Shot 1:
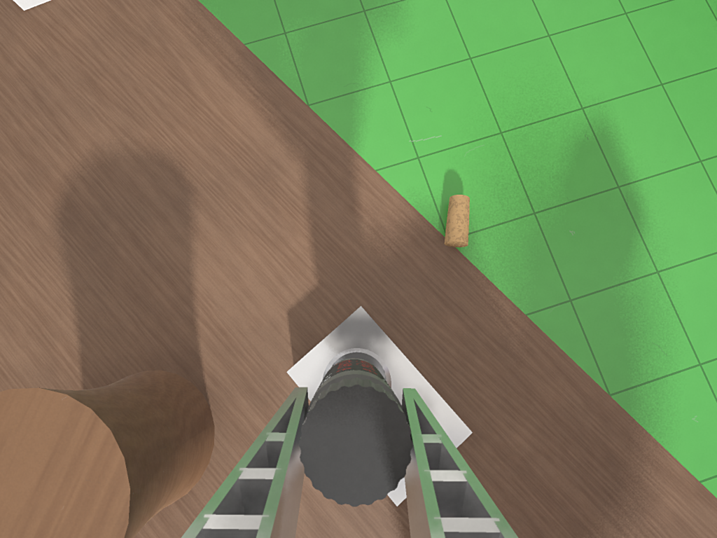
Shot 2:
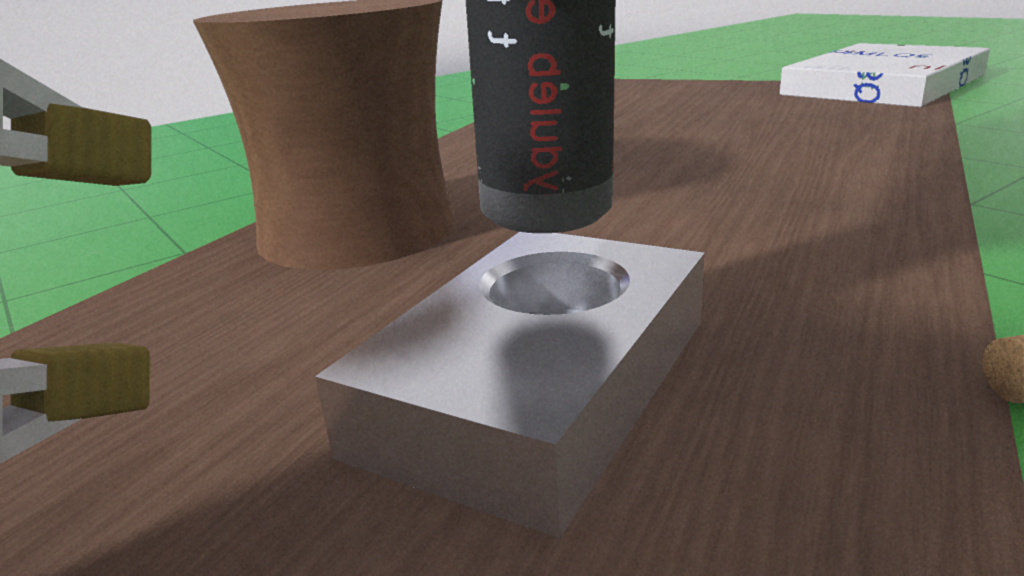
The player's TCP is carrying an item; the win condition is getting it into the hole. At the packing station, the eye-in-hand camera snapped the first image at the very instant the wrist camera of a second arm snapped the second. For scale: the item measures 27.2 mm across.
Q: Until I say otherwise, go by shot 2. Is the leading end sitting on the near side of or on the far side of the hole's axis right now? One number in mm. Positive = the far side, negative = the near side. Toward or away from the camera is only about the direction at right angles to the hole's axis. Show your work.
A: Leading end at (546, 212), hole at (554, 280)
Gap along the axis ≈ 15.1 mm
Pushed straight in, it lands at (549, 278)
Its miss has a component of 1.9 px to the far side
Scale that way ≈ 1.93 px/mm
Offset = 1.9 / 1.93 = 1.0 mm
=> +1.0
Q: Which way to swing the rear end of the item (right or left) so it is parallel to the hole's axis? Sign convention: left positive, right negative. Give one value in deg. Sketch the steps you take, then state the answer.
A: Leading end at (546, 212)
30 mm back along its center line: (542, 62)
If it were straight, that would be at (539, 62)
The difference has a component of 3.0 px right
At about 5.29 px/mm, that's 3.0 / 5.29 = 0.6 mm
Its rear end leans asin(0.6 / 30) = 1° that way, so its leading end points left
=> +1
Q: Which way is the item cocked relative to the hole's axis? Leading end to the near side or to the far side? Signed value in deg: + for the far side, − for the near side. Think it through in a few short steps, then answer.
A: Leading end at (546, 212)
30 mm back along its center line: (542, 62)
If it were straight, that would be at (539, 62)
The difference has a component of 0.5 px to the near side
At about 0.76 px/mm, that's 0.5 / 0.76 = 0.7 mm
Its rear end leans asin(0.7 / 30) = 1° that way, so its leading end points to the far side
=> +1
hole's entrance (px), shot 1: (356, 383)
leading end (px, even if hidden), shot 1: (353, 390)
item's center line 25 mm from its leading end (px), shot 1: (354, 403)
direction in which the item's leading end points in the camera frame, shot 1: [-0.02, 0.17, 0.99]
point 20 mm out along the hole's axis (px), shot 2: (549, 190)
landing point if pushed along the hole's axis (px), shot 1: (354, 384)
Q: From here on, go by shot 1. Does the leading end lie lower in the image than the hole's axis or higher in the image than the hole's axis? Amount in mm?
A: 0.5 mm lower
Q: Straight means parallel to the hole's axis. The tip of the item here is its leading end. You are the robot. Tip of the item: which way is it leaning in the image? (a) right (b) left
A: b
